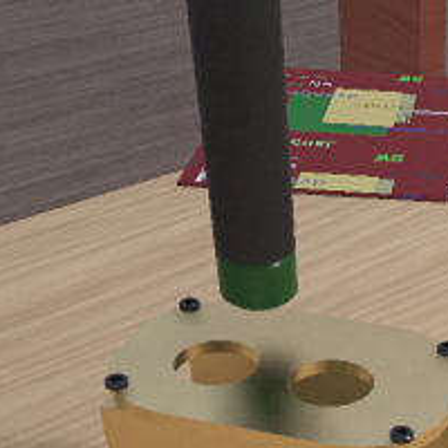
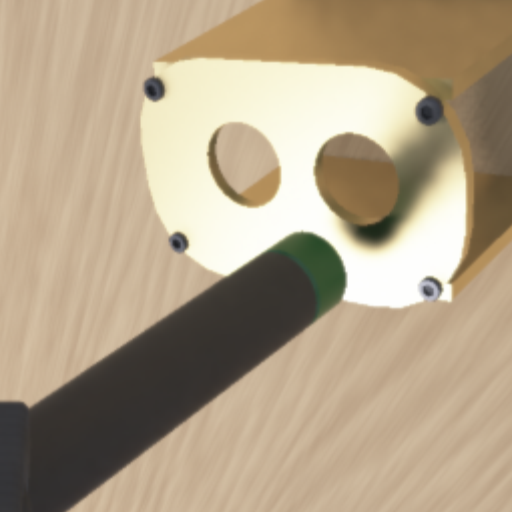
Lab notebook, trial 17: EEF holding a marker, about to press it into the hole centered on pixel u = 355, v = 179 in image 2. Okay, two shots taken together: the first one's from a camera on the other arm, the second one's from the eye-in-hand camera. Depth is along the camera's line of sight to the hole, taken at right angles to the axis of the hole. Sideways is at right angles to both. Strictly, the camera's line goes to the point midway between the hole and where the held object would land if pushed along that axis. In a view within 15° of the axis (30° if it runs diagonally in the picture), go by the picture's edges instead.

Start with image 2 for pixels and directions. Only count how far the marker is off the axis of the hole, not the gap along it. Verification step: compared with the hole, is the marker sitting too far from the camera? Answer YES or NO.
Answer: YES
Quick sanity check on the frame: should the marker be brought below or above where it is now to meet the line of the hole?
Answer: Above
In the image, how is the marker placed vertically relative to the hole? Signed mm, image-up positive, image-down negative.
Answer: -7.0 mm
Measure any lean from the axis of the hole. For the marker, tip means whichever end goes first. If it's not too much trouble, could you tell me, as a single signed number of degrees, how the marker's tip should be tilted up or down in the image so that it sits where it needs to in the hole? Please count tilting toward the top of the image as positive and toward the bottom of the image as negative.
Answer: +3°
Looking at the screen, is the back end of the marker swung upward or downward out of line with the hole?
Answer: upward
